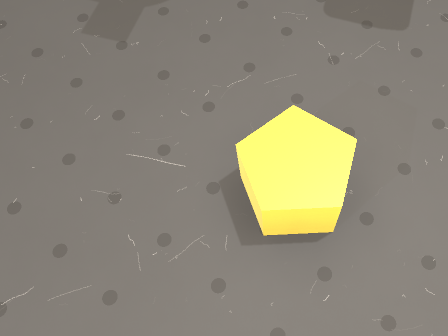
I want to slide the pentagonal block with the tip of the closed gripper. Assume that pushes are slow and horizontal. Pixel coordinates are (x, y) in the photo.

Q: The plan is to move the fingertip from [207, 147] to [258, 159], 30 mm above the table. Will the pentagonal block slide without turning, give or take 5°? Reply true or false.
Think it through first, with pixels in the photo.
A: In the photo, it goes mostly right.
The center of mass is at [296, 175]. Projected to the push's height, it's at [297, 168].
The push's line passes through the center of mass.
Pushing right, through the center of mass, slides it with almost no turn.
Answer: true
